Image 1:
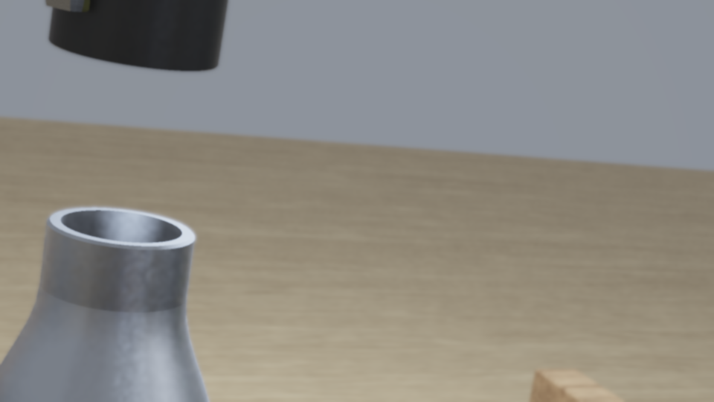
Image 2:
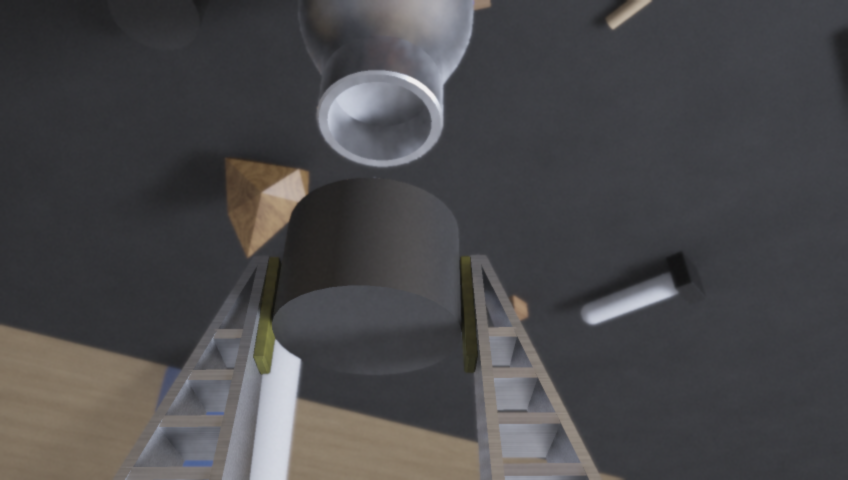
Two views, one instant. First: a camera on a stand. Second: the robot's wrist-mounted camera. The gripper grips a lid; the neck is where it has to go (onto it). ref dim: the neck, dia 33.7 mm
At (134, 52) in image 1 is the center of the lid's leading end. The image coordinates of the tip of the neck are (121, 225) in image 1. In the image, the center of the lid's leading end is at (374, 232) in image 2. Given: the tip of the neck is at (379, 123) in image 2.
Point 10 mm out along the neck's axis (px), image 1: (127, 183)
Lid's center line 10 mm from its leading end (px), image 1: (140, 8)
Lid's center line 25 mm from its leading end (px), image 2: (367, 332)
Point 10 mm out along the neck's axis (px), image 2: (378, 150)
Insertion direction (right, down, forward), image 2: [0.00, -0.79, 0.62]
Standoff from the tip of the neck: 3.94 cm
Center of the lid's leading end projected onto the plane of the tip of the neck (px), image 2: (380, 115)
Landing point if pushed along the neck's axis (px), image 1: (113, 222)
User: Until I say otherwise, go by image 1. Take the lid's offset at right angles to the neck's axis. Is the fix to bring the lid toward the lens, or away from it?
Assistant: Toward the lens, 2.2 mm.
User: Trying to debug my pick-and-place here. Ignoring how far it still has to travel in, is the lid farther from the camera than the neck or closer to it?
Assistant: Farther
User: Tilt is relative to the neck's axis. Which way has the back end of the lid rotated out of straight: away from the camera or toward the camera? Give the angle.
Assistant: Toward the camera, 2°
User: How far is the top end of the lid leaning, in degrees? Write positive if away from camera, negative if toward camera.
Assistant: -2°
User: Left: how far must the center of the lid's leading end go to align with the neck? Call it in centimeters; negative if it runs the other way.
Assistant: -0.20
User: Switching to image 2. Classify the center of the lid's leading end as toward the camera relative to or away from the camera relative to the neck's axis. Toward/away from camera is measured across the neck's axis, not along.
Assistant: Toward
